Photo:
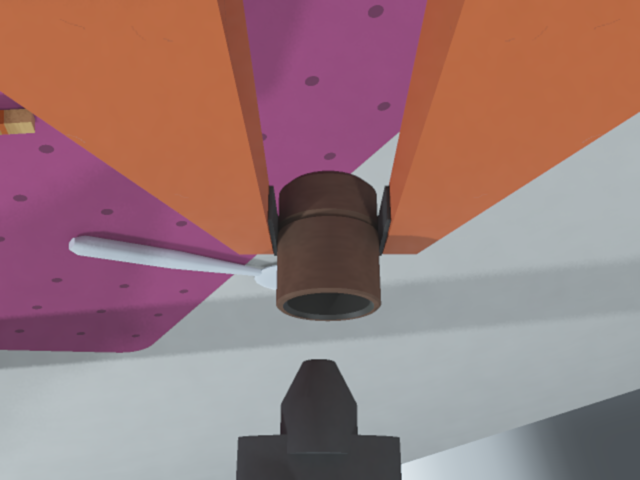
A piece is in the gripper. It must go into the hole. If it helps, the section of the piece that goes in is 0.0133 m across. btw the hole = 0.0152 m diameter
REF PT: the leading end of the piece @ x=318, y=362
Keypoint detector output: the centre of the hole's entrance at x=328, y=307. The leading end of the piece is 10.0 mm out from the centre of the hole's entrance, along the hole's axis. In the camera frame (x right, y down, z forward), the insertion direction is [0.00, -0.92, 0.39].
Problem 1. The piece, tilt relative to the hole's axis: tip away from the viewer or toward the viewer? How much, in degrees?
0°
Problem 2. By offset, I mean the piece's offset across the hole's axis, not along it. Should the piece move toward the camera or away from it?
toward
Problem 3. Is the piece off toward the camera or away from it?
away
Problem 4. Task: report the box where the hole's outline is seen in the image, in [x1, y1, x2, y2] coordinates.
[287, 294, 369, 318]
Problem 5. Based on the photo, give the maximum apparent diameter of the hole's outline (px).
83
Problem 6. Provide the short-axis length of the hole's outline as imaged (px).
25
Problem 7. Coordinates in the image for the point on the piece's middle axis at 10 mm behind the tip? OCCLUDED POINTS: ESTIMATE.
x=318, y=420
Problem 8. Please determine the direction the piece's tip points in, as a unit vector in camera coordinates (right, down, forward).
[0.00, -0.92, 0.40]
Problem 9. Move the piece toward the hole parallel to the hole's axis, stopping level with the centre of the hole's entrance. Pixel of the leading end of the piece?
x=318, y=309
